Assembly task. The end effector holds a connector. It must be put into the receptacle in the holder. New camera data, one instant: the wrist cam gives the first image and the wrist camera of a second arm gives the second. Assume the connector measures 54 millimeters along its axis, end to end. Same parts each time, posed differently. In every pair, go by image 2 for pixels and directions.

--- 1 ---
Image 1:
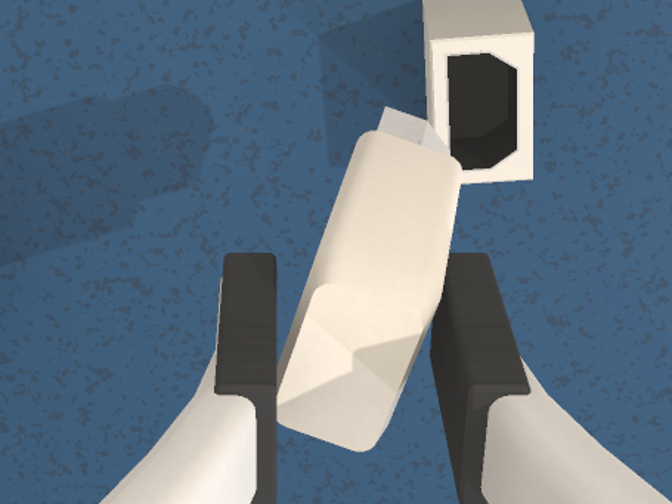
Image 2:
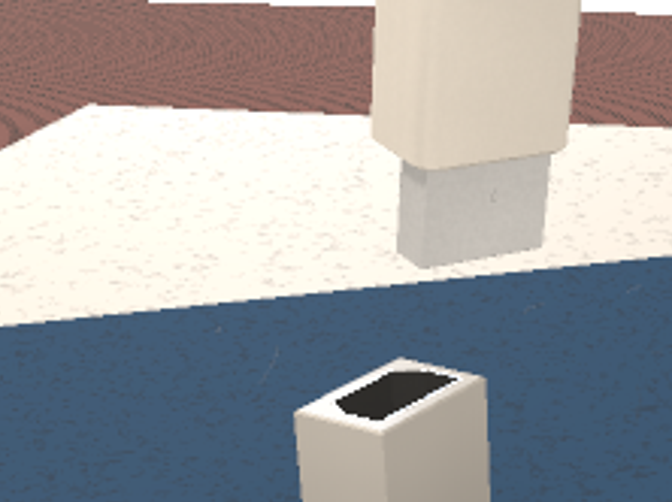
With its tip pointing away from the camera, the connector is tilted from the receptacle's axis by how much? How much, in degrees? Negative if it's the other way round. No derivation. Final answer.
+5

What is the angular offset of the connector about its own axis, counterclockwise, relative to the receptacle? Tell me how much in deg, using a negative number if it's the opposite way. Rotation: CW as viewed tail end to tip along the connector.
-22

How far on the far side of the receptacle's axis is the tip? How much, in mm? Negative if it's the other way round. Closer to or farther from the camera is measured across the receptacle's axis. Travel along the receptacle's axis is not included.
-9

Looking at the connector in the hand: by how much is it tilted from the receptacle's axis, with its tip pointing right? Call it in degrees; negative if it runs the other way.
-6

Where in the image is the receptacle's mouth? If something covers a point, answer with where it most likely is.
[391, 392]

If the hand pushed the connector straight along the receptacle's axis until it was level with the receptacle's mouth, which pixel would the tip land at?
[468, 412]

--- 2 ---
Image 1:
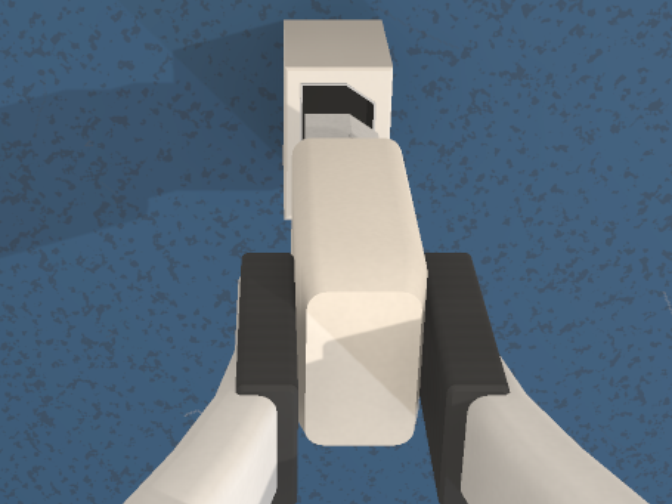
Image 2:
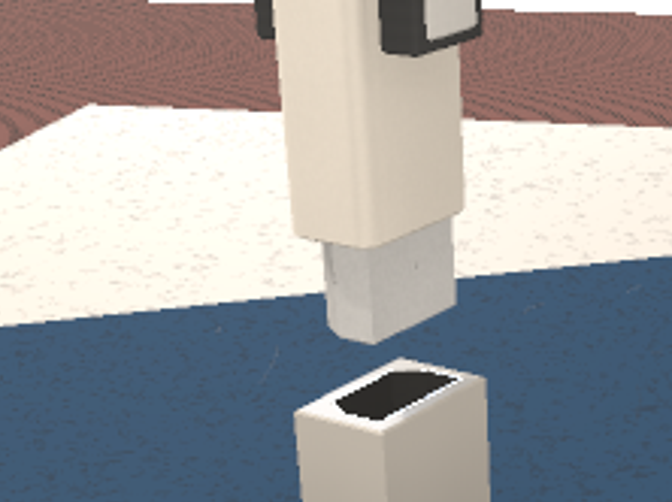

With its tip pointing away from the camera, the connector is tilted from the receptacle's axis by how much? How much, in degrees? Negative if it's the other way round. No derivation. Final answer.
0

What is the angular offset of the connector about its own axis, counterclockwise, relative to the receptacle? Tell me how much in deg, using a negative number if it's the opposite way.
0

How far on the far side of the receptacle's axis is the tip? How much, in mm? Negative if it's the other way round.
0

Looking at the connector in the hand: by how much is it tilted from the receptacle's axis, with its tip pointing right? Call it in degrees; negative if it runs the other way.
0

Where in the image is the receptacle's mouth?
[391, 392]

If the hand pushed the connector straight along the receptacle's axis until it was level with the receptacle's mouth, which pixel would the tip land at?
[391, 392]

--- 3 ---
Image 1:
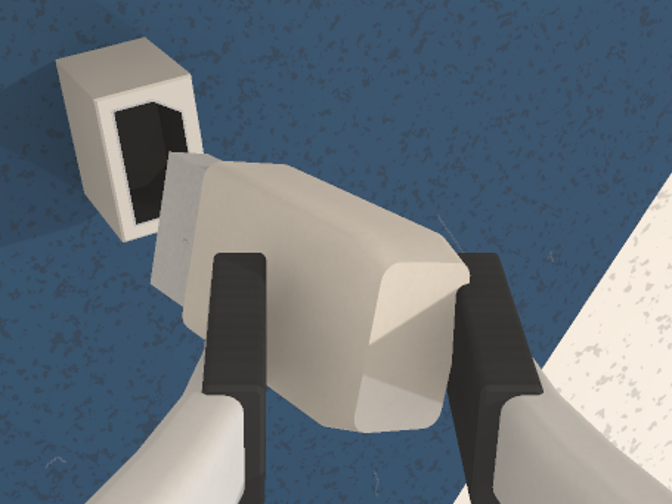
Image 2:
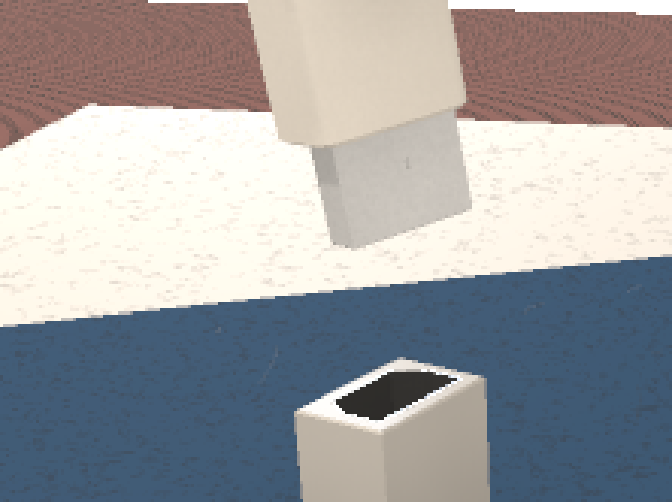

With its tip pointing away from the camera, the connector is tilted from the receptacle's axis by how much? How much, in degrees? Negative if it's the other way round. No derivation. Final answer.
-3

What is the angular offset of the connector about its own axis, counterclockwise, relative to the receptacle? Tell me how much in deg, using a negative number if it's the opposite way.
-21

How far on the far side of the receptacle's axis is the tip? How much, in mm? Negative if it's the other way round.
-3

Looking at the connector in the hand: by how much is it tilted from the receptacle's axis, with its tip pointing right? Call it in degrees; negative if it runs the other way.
+9

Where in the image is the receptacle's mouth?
[391, 392]

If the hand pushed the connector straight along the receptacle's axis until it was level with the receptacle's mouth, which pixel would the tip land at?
[405, 398]

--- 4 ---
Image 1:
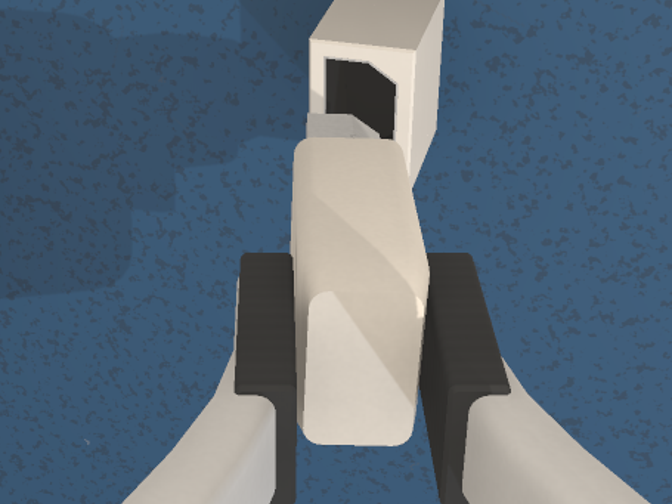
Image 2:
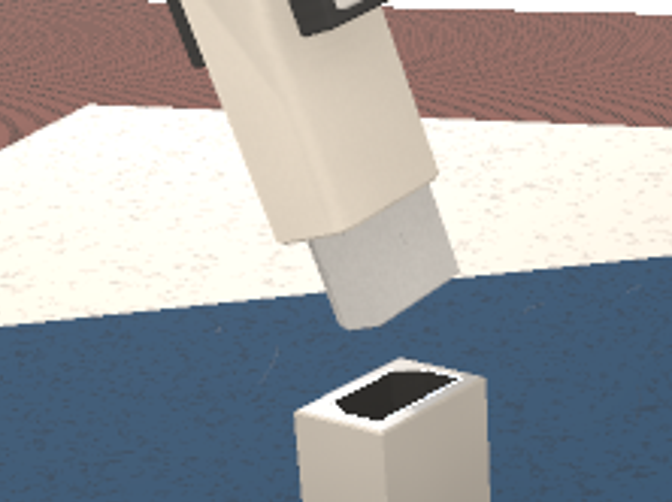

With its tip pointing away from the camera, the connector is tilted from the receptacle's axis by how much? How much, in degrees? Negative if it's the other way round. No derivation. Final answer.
-5

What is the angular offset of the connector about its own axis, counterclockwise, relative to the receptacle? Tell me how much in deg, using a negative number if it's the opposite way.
-2

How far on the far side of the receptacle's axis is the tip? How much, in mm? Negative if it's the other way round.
+2

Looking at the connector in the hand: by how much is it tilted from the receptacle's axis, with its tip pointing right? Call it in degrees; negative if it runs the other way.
+17

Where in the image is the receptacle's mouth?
[391, 392]

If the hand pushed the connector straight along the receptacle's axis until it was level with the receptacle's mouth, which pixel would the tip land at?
[399, 387]

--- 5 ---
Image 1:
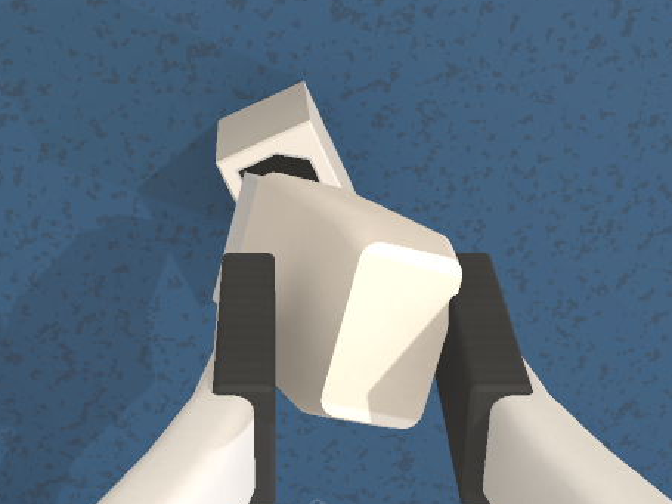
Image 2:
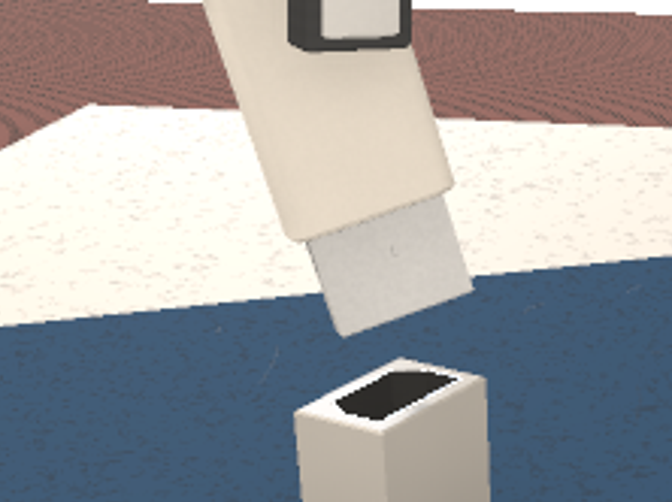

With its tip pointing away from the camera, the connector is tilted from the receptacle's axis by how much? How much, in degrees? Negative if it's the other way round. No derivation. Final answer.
-10

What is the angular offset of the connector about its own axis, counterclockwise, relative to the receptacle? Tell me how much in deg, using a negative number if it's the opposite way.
-42

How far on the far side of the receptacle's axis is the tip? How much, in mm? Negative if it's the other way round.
-5

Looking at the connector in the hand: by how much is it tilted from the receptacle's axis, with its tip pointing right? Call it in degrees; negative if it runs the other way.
+15

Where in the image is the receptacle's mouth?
[391, 392]

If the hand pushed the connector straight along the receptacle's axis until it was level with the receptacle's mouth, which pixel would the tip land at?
[408, 405]
